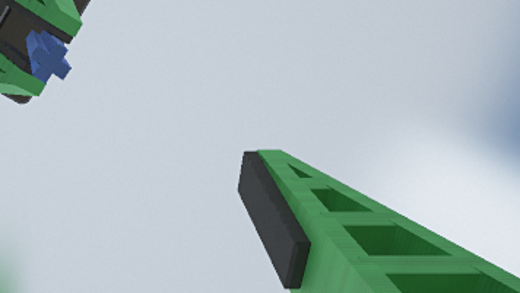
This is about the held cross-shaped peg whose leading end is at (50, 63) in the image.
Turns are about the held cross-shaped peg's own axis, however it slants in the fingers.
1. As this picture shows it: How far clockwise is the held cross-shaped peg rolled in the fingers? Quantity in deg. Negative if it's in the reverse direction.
3
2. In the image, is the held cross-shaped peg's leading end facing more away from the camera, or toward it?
Toward
